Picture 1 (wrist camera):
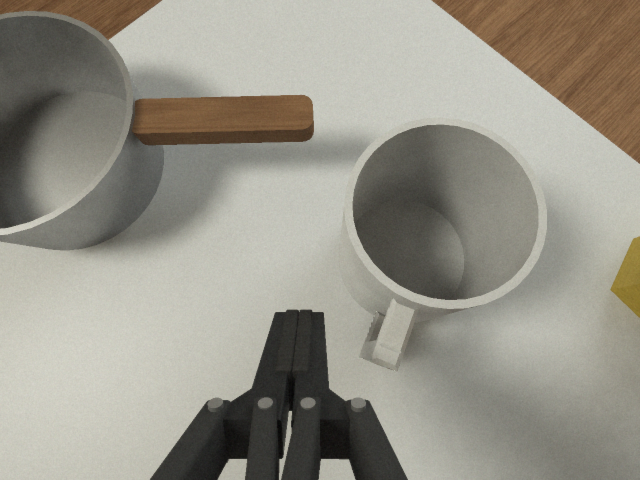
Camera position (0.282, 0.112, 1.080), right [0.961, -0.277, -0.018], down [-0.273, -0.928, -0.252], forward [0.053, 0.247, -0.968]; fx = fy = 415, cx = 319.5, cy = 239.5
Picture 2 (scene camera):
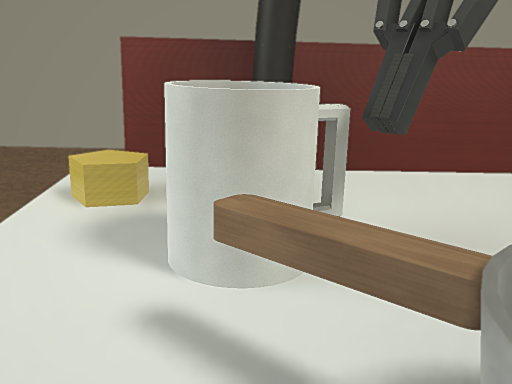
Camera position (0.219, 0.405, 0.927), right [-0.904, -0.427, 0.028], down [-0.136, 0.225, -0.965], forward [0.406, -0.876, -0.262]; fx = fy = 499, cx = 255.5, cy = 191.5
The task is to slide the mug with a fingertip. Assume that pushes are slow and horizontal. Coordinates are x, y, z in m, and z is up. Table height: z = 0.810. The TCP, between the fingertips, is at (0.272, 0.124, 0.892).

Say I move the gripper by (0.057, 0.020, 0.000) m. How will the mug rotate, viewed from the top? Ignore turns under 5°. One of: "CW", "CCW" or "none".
none

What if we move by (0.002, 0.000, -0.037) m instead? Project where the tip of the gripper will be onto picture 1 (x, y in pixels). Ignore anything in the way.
(307, 329)

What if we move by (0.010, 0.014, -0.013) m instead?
(313, 295)
